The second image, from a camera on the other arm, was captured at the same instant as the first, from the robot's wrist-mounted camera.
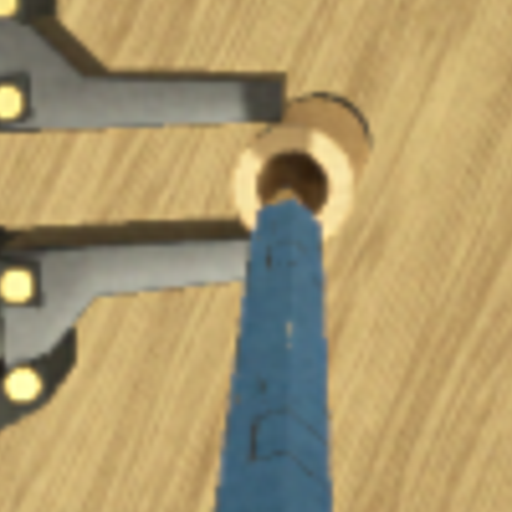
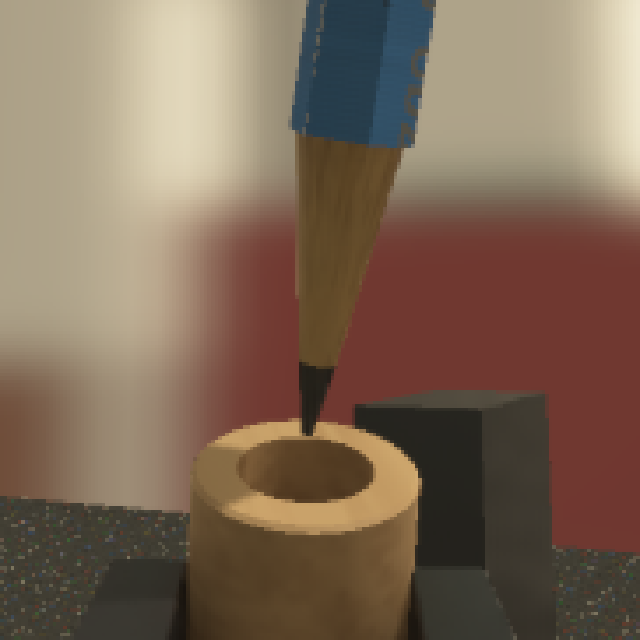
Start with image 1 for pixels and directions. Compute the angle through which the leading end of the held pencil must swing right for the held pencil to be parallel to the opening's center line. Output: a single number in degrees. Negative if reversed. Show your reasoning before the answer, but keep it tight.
Leading end at [287, 190]
50 mm back along its center line: [282, 298]
If it were straight, that would be at [243, 258]
The difference has a component of 38.1 px right
At about 8.92 px/mm, that's 38.1 / 8.92 = 4.3 mm
Its tail end leans asin(4.3 / 50) = 5° that way, so its leading end points left
Final answer: +5
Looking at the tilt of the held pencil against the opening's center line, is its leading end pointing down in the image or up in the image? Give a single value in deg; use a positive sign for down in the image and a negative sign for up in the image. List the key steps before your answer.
Leading end at [287, 190]
50 mm back along its center line: [282, 298]
If it were straight, that would be at [243, 258]
The difference has a component of 39.9 px down in the image
At about 8.85 px/mm, that's 39.9 / 8.85 = 4.5 mm
Its tail end leans asin(4.5 / 50) = 5° that way, so its leading end points up in the image
Final answer: -5
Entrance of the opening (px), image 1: [292, 186]
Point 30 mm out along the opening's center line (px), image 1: [270, 222]
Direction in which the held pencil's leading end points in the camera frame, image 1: [-0.04, -0.16, 0.99]
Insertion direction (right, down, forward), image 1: [0.05, -0.07, 1.00]
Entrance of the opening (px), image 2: [305, 467]
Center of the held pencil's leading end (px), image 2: [307, 433]
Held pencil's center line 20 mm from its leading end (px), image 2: [344, 182]
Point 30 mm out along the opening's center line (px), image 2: [324, 91]
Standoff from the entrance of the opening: 3.1 mm
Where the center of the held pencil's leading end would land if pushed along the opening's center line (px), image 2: [305, 470]
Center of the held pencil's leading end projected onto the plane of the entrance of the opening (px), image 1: [290, 186]
